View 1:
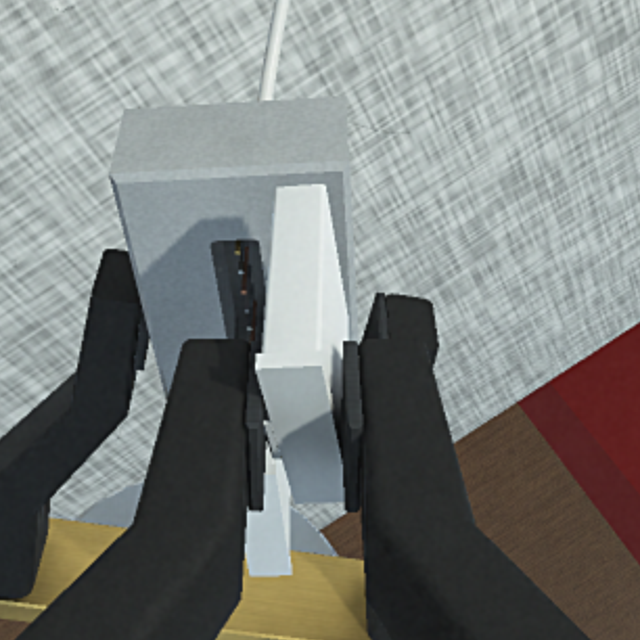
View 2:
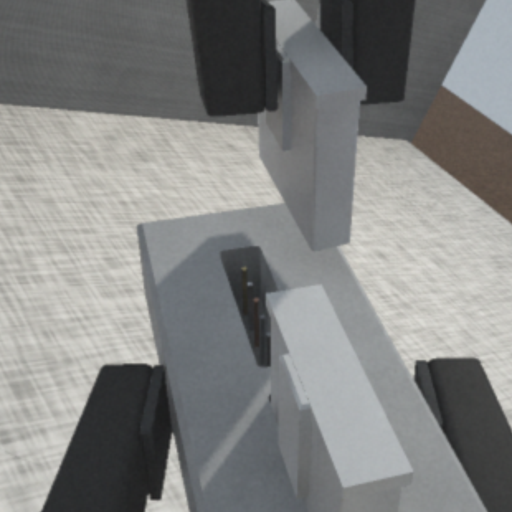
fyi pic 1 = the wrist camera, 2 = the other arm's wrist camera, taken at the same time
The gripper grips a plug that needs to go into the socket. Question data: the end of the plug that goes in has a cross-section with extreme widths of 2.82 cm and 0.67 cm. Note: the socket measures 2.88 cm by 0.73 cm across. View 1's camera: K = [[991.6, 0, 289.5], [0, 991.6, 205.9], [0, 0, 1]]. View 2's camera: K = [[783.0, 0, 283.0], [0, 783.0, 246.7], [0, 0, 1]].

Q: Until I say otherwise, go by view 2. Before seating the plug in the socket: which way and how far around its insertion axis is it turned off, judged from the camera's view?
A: counterclockwise 4°

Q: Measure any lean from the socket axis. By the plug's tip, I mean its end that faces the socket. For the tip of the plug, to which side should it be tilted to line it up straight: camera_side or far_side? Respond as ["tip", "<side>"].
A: ["tip", "camera_side"]

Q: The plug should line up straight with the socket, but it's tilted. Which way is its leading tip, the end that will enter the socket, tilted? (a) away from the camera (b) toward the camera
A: a

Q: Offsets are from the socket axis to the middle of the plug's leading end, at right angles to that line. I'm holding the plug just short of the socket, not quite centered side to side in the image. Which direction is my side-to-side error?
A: Rightward.

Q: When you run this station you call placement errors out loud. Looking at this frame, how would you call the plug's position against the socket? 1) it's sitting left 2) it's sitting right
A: 2

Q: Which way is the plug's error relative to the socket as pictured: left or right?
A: Right

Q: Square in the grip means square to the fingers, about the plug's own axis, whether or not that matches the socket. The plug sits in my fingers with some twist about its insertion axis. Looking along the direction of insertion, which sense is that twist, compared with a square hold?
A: Counterclockwise

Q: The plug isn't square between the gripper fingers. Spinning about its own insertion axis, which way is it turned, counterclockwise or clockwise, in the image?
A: counterclockwise

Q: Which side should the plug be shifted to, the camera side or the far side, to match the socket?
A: The camera side, 19.3 mm.

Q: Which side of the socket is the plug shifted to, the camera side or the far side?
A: The far side, 19.3 mm.
